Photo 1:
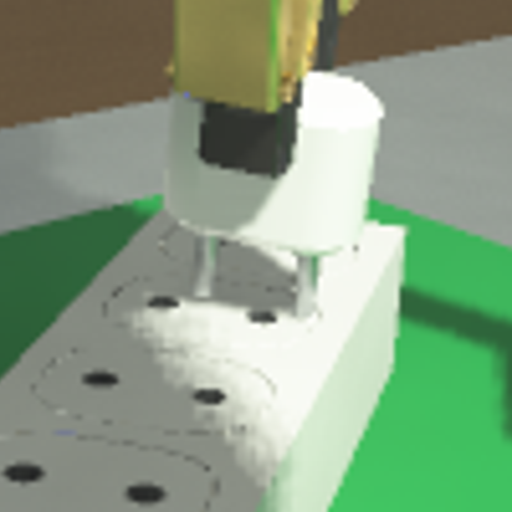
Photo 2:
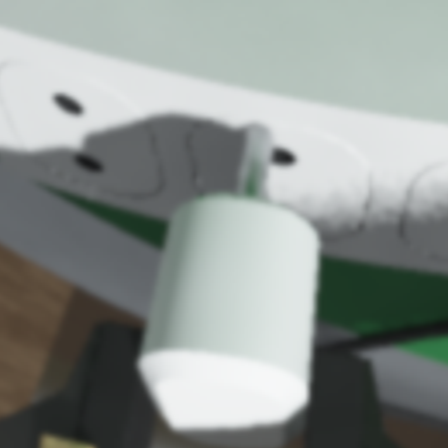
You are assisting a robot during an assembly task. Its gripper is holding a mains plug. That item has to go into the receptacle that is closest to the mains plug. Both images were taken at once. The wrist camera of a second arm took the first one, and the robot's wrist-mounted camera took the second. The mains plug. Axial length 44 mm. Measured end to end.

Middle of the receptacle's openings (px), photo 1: (212, 310)
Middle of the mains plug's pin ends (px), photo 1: (251, 304)
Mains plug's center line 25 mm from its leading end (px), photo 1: (266, 181)
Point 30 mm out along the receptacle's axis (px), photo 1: (220, 153)
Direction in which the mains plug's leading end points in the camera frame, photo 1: [-0.10, 0.86, 0.50]
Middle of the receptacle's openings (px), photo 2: (278, 185)
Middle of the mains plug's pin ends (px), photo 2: (261, 167)
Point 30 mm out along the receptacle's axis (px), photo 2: (238, 343)
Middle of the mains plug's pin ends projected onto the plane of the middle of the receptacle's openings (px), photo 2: (262, 161)
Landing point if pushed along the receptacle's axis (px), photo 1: (251, 310)
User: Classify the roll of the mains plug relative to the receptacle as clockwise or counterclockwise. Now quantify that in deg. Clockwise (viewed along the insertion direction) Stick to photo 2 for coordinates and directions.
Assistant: 0°
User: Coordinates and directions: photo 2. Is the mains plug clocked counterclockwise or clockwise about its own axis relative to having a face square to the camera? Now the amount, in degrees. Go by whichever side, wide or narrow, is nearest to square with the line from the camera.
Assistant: Counterclockwise, 6°
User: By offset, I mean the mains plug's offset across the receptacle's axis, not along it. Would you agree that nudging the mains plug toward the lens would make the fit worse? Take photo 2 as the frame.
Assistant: Yes
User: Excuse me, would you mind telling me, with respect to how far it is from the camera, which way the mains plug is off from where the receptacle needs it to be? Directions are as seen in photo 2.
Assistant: Too near the camera
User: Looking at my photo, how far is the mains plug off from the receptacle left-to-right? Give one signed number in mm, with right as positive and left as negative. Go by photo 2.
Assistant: -4 mm
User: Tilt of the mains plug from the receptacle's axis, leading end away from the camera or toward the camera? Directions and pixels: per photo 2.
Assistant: Away
